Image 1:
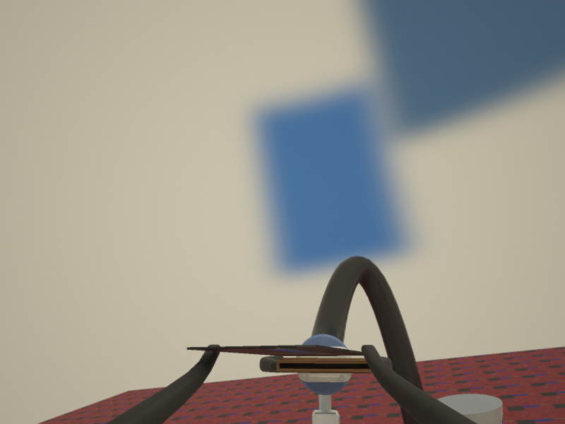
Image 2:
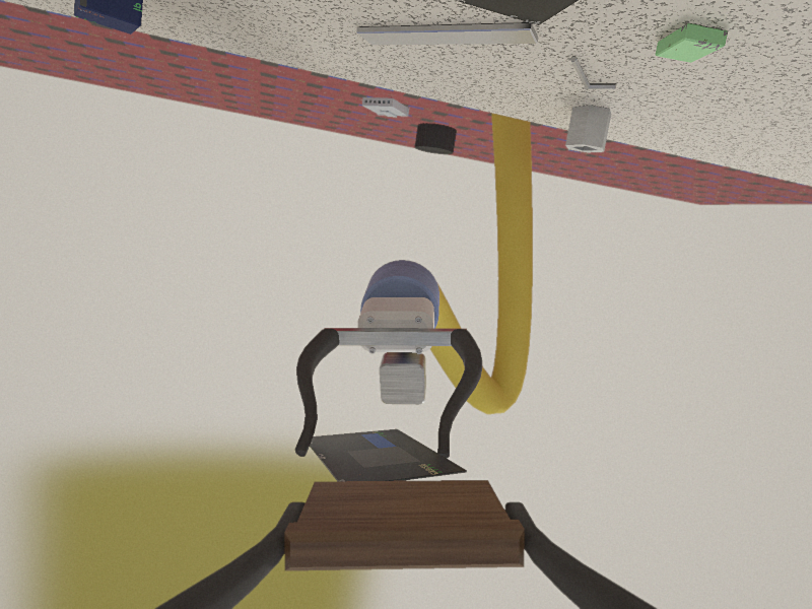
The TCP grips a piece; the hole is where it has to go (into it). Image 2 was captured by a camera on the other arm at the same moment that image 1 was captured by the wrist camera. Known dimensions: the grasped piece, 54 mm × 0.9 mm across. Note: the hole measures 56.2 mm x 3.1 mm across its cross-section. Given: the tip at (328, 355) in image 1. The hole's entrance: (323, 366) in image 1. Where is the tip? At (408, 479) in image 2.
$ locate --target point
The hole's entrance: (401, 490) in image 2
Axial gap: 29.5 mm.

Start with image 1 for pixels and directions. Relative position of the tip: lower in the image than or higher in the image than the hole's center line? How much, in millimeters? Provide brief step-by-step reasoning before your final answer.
Tip at (328, 355), hole at (323, 366)
Gap along the axis ≈ 29.5 mm
Pushed straight in, it lands at (328, 355)
Its miss has a component of 10.4 px toward the top of the picture
Scale that way ≈ 1.73 px/mm
Offset = 10.4 / 1.73 = 6.0 mm
=> 6.0 mm higher
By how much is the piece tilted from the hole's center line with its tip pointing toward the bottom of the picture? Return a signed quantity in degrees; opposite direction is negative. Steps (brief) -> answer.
Tip at (328, 355)
50 mm back along its center line: (288, 351)
If it were straight, that would be at (326, 353)
The difference has a component of 2.5 px toward the top of the picture
At about 2.47 px/mm, that's 2.5 / 2.47 = 1.0 mm
Its tail end leans asin(1.0 / 50) = 1° that way, so its tip points toward the bottom of the picture
=> +1
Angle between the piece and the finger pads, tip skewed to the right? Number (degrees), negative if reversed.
+26
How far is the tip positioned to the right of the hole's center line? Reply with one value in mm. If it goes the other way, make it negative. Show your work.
Tip at (328, 355), hole at (323, 366)
Gap along the axis ≈ 29.5 mm
Pushed straight in, it lands at (328, 355)
Its miss has a component of 5.3 px to the right
Scale that way ≈ 1.6 px/mm
Offset = 5.3 / 1.6 = 3.3 mm
=> +3.3
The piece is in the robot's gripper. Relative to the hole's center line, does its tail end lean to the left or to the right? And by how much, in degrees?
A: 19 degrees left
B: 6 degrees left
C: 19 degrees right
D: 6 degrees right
A
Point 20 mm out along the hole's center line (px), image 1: (323, 366)
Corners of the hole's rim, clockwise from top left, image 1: (279, 363), (369, 363), (370, 369), (279, 368)
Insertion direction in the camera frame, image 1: [0.13, 0.38, 0.92]
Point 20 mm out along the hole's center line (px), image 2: (400, 471)
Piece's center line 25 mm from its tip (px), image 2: (387, 462)
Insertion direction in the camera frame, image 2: [0.03, 0.00, -1.00]
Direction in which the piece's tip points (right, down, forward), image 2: [0.36, -0.02, -0.93]
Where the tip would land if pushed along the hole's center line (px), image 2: (411, 507)
